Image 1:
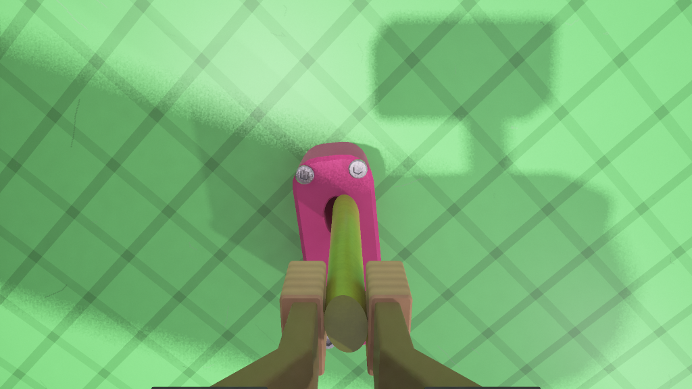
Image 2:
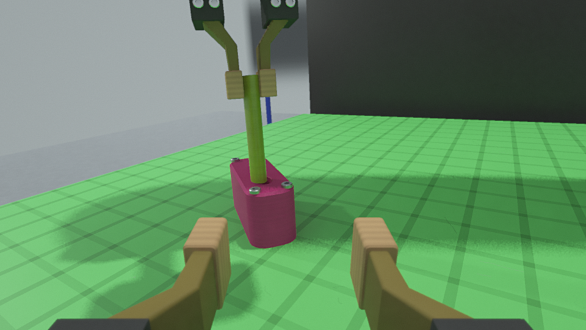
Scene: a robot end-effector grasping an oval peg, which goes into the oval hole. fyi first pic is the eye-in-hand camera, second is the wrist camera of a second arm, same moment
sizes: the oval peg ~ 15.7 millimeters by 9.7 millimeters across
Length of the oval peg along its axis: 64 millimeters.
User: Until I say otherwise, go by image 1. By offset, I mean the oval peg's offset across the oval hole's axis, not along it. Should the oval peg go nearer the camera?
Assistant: No
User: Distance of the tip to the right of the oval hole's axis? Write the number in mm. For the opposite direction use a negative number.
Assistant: 3.0
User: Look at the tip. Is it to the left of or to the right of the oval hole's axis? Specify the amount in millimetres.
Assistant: Right, 3.0 mm
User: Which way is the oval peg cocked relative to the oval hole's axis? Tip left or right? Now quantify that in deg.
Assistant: 0 degrees
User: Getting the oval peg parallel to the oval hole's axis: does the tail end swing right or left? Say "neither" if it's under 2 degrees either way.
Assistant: neither
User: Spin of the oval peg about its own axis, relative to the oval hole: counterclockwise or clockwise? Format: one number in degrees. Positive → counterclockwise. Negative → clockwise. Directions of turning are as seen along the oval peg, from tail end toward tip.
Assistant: 2
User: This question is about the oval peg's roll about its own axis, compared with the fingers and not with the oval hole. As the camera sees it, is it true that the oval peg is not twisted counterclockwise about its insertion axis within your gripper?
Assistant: No
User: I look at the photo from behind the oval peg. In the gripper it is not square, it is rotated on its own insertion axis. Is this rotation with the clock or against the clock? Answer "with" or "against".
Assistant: against
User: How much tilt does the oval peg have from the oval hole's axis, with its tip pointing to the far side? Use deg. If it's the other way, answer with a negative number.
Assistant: -5
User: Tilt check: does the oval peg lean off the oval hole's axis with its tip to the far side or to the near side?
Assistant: Near side
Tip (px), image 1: [346, 214]
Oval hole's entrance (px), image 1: [338, 218]
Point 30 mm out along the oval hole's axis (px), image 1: [337, 250]
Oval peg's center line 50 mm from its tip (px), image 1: [346, 290]
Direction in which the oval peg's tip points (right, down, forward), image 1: [0.00, -0.34, 0.94]
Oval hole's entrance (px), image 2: [263, 179]
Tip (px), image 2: [258, 180]
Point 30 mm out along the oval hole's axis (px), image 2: [259, 133]
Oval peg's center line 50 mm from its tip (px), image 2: [251, 99]
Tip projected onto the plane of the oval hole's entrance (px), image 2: [258, 181]
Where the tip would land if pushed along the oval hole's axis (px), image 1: [346, 213]
